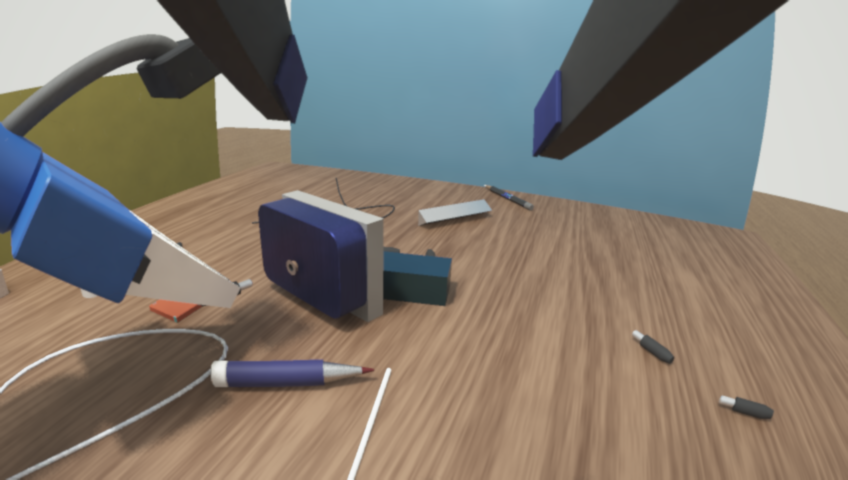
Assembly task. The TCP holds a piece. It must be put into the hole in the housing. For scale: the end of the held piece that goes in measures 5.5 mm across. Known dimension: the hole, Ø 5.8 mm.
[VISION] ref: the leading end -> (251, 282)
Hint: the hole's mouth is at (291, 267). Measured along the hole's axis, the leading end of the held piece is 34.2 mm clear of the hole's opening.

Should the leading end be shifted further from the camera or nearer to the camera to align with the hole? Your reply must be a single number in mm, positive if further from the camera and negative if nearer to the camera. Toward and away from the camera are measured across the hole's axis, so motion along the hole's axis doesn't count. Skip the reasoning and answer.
0.0

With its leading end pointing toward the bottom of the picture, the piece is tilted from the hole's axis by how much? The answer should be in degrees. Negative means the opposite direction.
0

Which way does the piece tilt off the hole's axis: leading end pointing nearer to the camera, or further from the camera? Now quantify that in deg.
Unclear from this view: somewhere between 12° nearer and 25° further. A closer look or another angle would help.
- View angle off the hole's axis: 60°
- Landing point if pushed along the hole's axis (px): (291, 267)
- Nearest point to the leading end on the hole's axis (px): (251, 282)
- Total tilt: 0°
